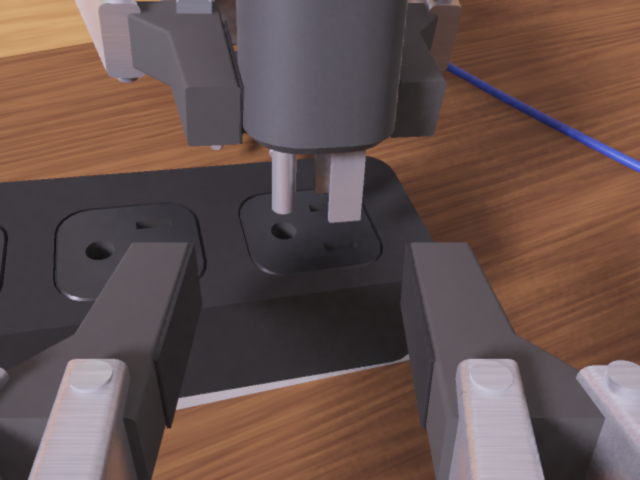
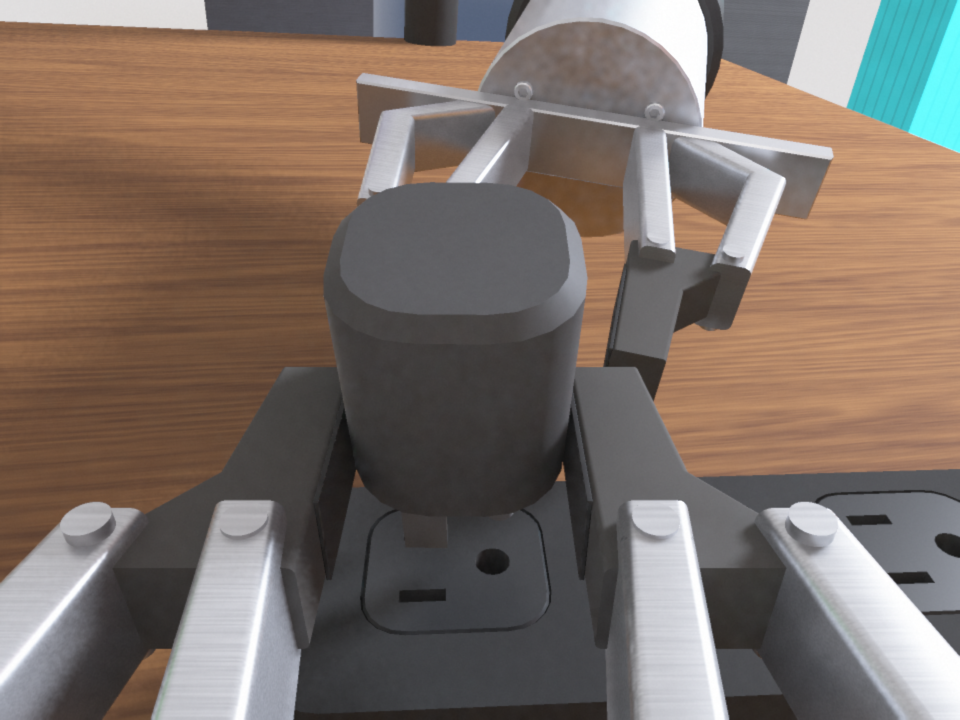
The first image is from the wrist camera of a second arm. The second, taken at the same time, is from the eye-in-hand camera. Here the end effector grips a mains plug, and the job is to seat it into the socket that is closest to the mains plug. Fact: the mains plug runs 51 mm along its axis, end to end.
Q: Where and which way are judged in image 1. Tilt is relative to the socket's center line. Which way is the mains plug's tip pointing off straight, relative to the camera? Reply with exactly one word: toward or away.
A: toward
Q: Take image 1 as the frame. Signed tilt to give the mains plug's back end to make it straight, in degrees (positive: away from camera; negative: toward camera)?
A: -11.9°
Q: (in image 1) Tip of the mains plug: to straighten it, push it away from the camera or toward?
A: Away
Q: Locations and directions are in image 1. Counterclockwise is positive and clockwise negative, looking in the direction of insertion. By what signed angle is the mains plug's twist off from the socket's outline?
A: -2.6°
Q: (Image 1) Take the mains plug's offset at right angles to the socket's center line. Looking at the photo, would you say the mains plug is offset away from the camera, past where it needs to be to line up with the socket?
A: No
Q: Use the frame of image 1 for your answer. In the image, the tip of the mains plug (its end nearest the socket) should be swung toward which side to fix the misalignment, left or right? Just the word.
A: left
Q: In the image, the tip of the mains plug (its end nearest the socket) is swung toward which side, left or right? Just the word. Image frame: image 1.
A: right
